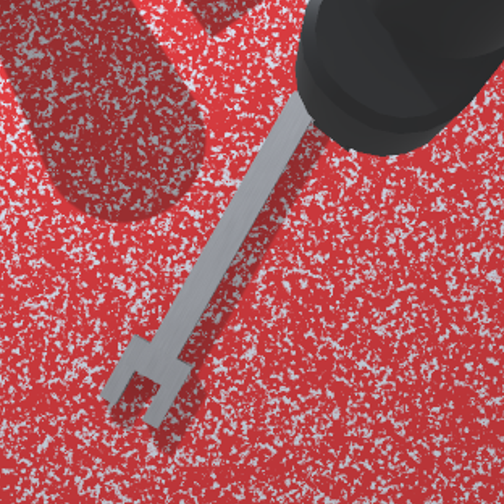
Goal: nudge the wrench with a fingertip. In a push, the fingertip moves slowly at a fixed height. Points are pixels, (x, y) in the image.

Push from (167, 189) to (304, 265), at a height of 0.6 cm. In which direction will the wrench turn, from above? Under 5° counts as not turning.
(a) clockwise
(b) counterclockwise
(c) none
a

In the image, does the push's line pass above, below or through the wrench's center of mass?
Above it

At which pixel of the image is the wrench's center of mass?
(210, 268)

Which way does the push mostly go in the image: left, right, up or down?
right
